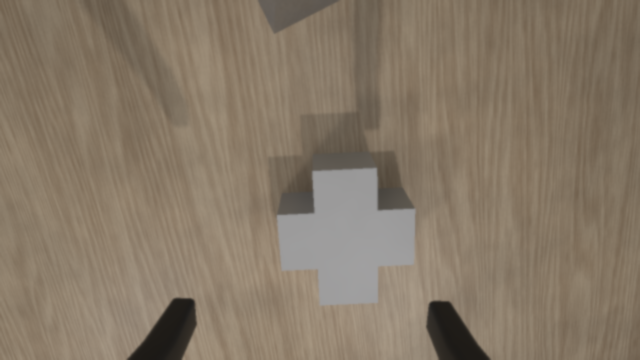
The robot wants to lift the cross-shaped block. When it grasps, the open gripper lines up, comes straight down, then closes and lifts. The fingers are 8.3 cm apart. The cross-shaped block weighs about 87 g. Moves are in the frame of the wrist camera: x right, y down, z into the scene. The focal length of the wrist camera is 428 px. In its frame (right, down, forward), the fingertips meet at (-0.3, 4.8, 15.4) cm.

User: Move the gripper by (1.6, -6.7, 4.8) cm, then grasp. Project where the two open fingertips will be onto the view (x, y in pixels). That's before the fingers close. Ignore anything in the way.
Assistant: (259, 138) and (435, 141)

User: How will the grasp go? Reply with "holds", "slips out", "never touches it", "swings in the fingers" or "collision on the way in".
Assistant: never touches it

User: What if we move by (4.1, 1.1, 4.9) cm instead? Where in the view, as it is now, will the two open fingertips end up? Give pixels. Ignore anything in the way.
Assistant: (313, 305) and (488, 307)

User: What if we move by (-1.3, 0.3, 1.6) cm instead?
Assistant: (175, 308) and (385, 311)
